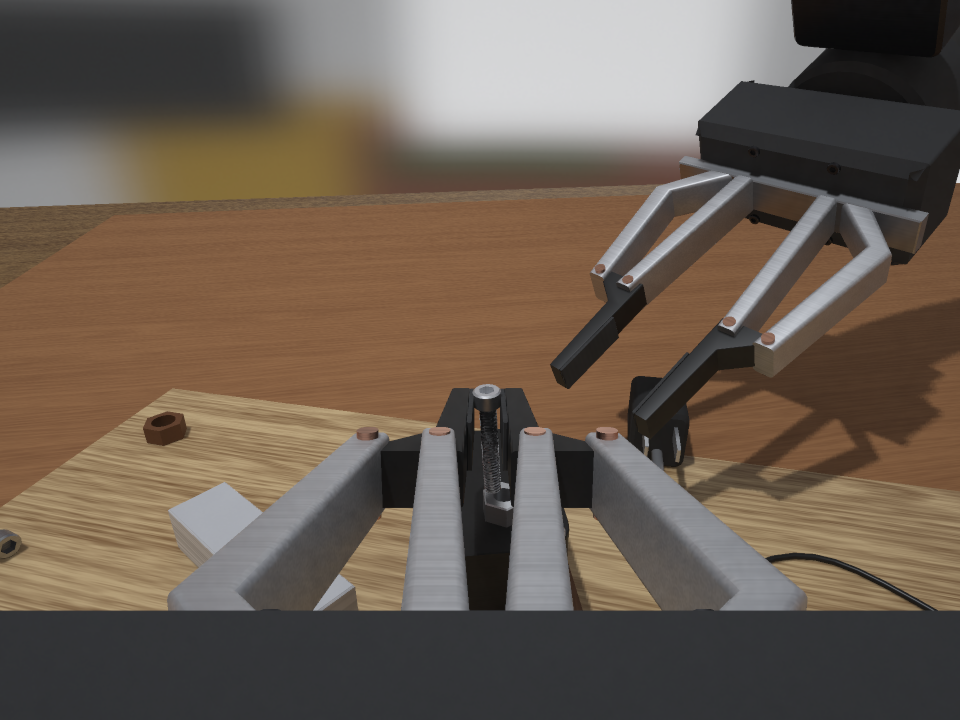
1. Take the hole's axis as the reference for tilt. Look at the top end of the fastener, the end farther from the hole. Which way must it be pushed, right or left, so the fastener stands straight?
Right

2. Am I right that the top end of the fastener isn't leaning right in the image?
Yes

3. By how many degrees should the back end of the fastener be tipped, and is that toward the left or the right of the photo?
3°, toward the right.

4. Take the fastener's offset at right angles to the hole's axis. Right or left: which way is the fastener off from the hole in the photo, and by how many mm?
Left, 3.3 mm

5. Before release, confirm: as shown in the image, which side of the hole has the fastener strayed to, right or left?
Left

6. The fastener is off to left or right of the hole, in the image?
Left
